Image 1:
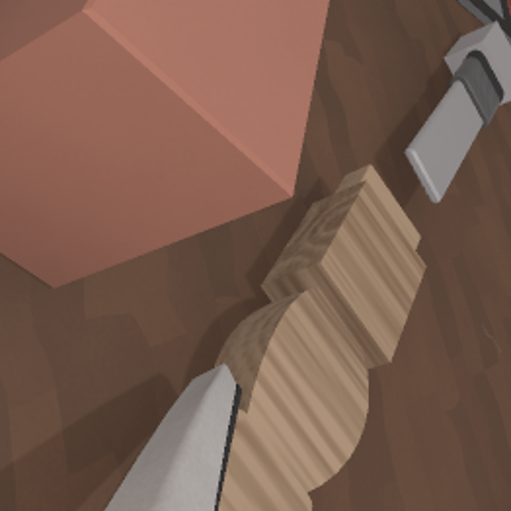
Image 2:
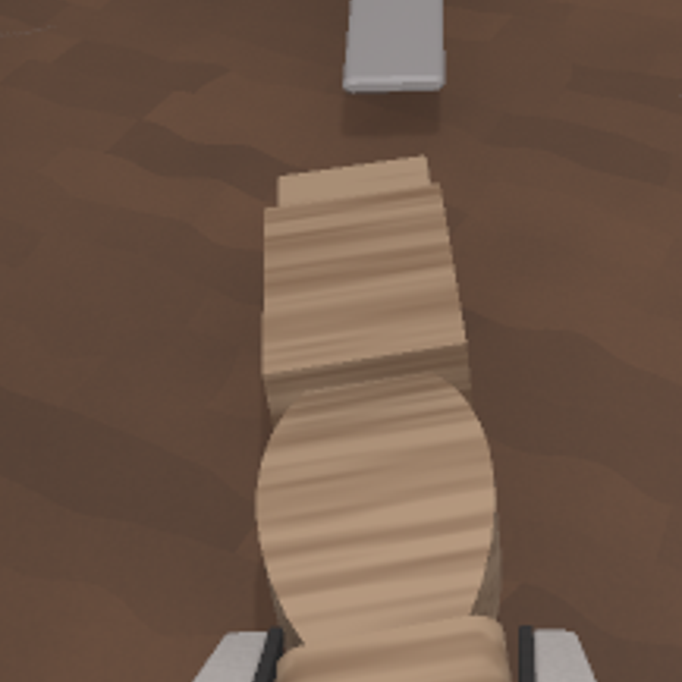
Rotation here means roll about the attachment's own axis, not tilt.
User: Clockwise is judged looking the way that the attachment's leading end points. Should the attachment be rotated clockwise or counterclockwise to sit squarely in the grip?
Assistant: clockwise
